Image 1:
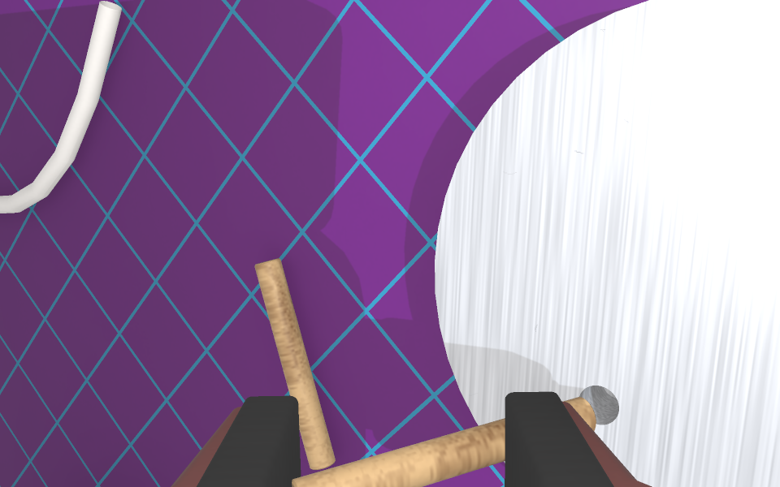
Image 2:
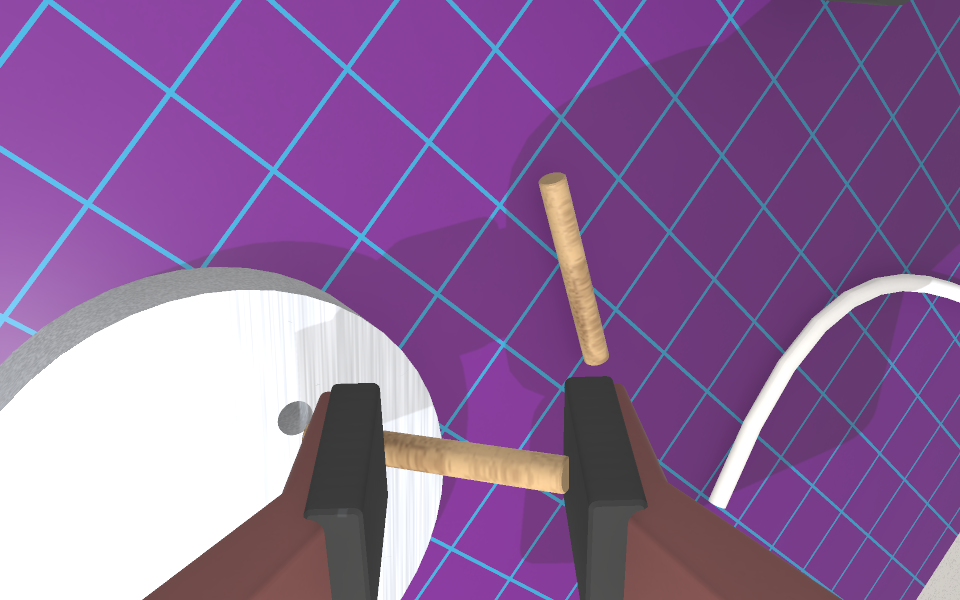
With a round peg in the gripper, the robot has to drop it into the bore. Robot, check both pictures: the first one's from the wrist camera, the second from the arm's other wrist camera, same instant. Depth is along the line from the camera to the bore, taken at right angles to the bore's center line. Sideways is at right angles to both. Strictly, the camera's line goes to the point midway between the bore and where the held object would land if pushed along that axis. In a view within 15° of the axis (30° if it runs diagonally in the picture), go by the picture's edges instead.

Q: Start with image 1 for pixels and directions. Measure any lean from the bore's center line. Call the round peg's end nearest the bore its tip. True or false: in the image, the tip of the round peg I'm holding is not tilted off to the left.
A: True
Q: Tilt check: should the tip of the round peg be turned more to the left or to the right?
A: left
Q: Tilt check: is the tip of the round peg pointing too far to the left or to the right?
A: right
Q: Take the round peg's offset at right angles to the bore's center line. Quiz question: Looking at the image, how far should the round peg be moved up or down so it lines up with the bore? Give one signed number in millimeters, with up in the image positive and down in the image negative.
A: -0.7 mm
